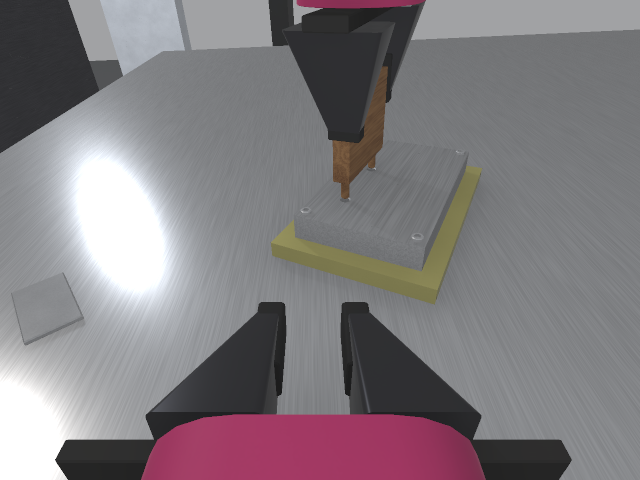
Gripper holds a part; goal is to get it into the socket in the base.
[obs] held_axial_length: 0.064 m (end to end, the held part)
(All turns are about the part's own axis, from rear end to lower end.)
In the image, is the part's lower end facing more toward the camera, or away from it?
away

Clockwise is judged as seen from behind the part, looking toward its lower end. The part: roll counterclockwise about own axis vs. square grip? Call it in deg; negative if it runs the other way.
-6
